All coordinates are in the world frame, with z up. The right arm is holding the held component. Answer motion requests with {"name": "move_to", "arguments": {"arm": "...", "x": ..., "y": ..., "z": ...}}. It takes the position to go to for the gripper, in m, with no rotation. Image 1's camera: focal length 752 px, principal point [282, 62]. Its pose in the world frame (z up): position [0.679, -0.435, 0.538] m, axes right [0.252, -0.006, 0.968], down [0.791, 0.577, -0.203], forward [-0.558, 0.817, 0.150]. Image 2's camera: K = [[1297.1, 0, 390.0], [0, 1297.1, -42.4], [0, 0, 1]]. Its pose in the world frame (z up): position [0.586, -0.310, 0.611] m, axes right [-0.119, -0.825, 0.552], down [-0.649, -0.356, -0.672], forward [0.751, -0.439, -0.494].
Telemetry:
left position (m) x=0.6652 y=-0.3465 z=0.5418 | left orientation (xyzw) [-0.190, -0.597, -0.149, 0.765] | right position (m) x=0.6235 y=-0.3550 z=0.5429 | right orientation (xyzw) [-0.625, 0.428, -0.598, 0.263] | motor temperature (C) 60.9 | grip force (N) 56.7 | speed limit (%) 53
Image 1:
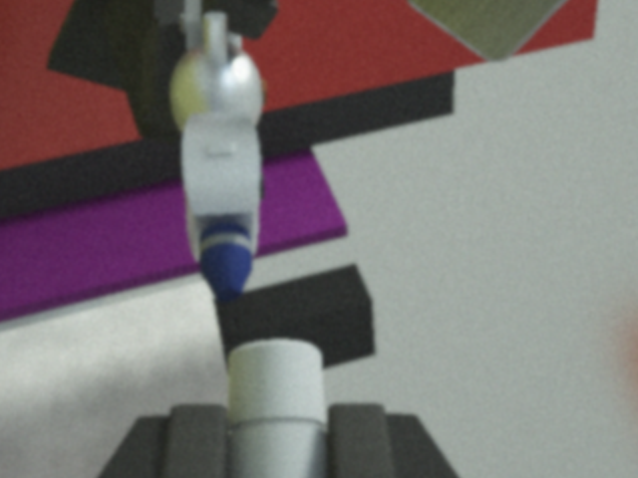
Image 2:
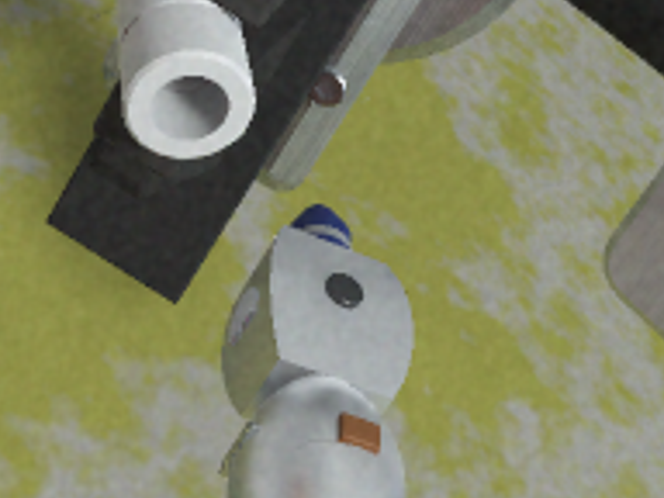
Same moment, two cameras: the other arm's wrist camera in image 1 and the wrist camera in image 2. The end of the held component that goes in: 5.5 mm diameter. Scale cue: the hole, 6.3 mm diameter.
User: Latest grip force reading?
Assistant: 56.7 N
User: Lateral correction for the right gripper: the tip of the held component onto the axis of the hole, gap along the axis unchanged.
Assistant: {"name": "move_to", "arguments": {"arm": "right", "x": 0.6249, "y": -0.3409, "z": 0.5473}}
